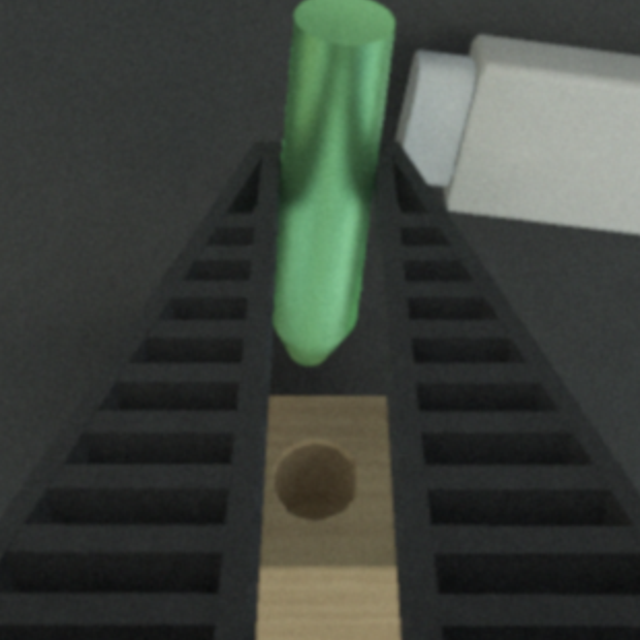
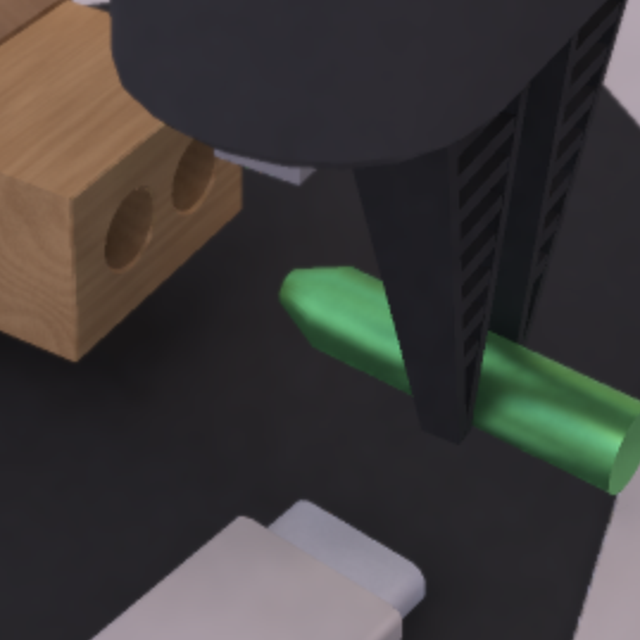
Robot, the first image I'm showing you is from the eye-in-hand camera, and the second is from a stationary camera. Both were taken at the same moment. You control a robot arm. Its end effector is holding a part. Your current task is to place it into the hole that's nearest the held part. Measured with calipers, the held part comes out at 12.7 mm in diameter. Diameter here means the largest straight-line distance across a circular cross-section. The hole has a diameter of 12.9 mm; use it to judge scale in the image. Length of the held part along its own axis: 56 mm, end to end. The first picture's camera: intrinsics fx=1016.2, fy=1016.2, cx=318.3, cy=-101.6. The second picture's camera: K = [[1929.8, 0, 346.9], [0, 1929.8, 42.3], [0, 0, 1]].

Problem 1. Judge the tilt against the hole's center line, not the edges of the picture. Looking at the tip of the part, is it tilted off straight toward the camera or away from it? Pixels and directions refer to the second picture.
Away

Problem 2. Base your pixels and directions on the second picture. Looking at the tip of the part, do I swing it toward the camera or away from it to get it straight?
Toward

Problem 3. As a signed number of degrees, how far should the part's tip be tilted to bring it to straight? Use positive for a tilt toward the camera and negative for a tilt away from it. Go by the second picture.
+3°

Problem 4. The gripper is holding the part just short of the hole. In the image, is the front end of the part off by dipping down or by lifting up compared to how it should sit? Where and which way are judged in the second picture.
up

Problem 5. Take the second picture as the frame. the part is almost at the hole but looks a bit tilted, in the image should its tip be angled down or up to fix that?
its tip should be angled down.

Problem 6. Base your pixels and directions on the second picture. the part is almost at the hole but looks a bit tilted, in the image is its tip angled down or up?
its tip is angled up.

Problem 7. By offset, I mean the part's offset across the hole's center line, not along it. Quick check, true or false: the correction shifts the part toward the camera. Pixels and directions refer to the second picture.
True
